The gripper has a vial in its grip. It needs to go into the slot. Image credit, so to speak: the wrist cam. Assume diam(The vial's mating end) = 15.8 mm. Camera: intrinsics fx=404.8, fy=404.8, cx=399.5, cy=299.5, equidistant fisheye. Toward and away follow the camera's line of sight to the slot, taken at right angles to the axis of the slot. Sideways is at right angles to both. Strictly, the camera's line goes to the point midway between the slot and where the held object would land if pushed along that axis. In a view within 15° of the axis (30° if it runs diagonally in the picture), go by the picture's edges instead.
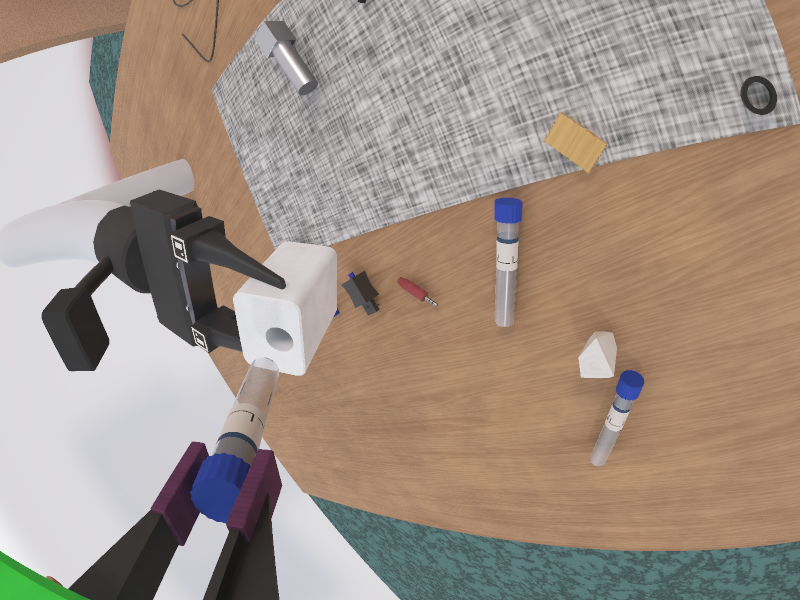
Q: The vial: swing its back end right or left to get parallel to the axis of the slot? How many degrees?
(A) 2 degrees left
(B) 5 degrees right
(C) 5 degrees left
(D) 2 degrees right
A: C
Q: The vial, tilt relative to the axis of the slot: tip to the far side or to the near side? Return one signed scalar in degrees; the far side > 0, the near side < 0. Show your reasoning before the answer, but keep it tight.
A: If it were straight, the vial would be seen about 51° from end-on
It's seen about 27° from end-on
Its back end leans 51 - 27 = 24° to the near side, so its tip points to the far side
=> +24
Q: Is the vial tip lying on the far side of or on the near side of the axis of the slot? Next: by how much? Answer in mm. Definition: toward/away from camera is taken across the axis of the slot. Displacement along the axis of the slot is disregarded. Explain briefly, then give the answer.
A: Tip at (264,370), slot at (279,339)
Gap along the axis ≈ 19.5 mm
Pushed straight in, it lands at (278,347)
Its miss has a component of 6.7 px to the far side
Scale that way ≈ 1.23 px/mm
Offset = 6.7 / 1.23 = 5.4 mm
=> far side, 5.4 mm
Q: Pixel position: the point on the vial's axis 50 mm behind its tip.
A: (246,420)
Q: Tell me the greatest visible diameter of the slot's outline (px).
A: 30 px
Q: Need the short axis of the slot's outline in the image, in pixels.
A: 21 px
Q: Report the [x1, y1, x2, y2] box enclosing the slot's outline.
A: [265, 327, 293, 351]
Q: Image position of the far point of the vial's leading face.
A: (258,380)
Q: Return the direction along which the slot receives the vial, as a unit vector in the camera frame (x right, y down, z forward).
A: [0.16, -0.54, 0.83]
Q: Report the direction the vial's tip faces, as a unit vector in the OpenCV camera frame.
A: [-0.15, -0.25, 0.95]
